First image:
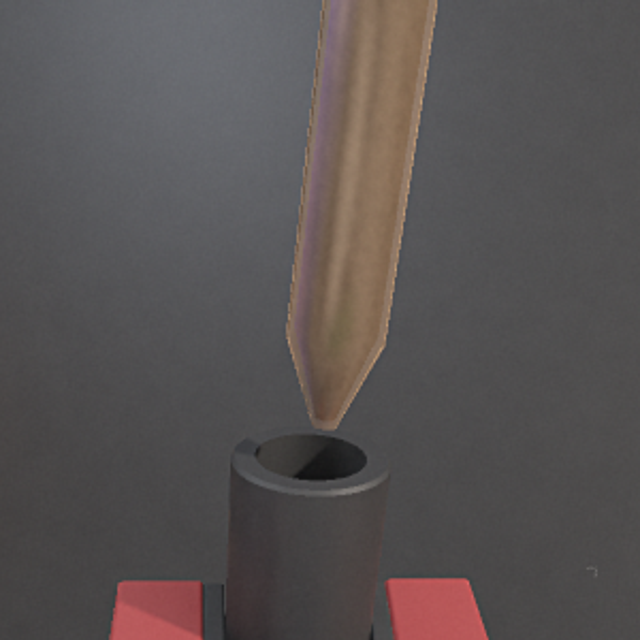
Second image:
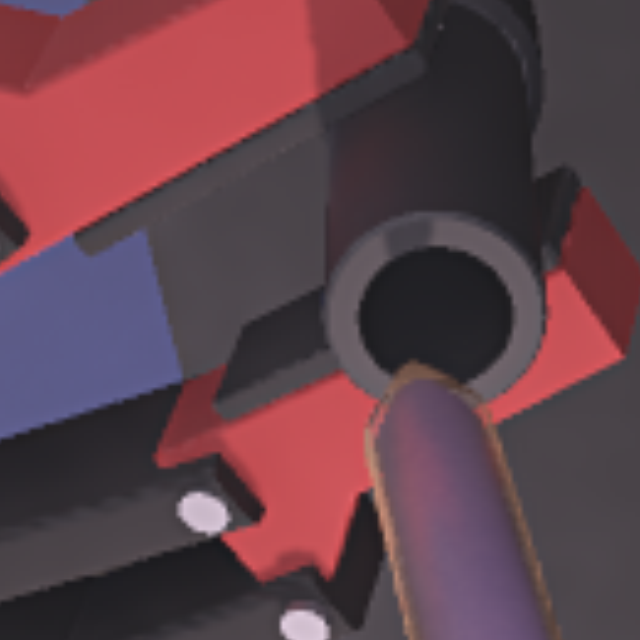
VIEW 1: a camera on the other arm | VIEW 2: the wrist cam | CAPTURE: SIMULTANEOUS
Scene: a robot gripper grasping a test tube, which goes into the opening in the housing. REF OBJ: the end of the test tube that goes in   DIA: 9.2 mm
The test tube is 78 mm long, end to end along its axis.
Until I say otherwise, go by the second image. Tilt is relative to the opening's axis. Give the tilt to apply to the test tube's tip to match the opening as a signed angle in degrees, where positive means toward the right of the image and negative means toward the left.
+7.4°

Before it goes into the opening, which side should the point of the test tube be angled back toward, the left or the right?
It should be angled back toward the right.

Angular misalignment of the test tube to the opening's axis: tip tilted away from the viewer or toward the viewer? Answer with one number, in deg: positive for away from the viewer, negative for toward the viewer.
+0.6

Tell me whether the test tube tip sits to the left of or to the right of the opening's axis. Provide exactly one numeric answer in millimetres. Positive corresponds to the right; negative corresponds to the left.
-1.8

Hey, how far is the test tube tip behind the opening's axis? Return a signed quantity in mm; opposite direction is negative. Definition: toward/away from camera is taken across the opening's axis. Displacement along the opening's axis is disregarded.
+2.0
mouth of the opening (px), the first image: [311, 456]
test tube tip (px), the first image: [324, 426]
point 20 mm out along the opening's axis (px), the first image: [327, 250]
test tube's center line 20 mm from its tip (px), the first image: [353, 202]
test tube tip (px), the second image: [412, 376]
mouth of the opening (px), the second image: [435, 319]
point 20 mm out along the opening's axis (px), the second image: [441, 474]
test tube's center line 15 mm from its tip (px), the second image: [443, 491]
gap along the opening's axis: 4.3 mm
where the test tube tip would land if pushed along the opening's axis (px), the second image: [411, 345]
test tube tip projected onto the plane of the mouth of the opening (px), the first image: [320, 467]

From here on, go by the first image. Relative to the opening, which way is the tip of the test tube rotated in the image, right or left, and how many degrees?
Left, 2.6 degrees

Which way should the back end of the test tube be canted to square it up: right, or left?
It should be canted left.
